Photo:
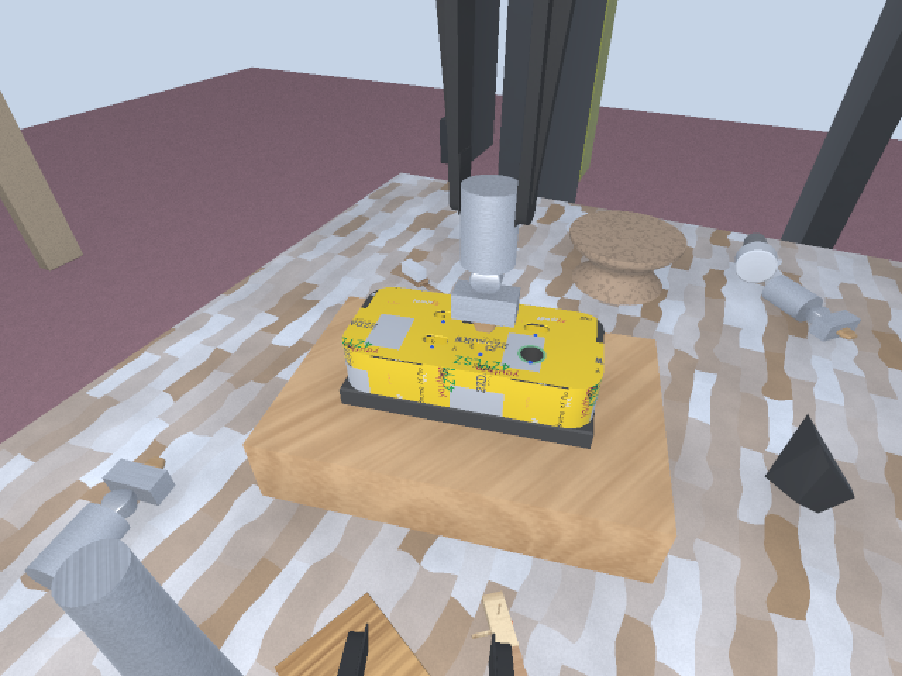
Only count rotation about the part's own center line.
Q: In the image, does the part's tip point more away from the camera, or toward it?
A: Away
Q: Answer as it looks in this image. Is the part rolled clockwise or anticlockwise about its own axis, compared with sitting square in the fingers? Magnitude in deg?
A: Anticlockwise, 13°
